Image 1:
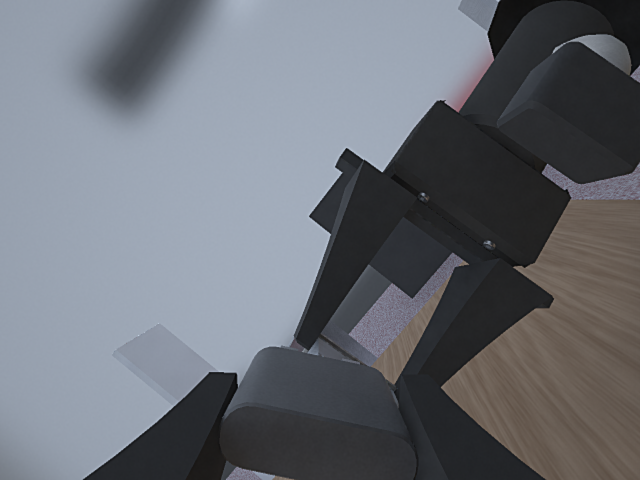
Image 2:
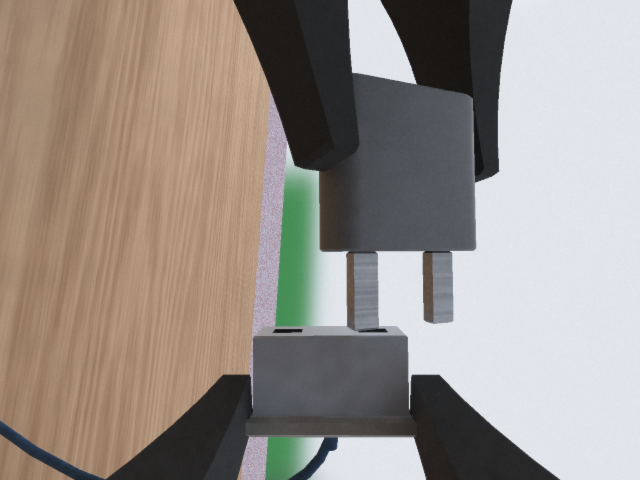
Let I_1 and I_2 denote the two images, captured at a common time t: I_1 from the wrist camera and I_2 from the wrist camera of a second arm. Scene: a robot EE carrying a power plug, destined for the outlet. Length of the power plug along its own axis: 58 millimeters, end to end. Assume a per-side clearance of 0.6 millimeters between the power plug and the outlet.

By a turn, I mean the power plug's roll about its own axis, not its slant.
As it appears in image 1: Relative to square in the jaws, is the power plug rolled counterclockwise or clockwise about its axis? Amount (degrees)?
Clockwise, 11°
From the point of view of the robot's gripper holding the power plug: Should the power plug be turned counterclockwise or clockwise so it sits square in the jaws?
Counterclockwise
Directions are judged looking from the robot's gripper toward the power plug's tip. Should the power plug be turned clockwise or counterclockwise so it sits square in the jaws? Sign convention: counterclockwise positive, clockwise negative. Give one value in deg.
11
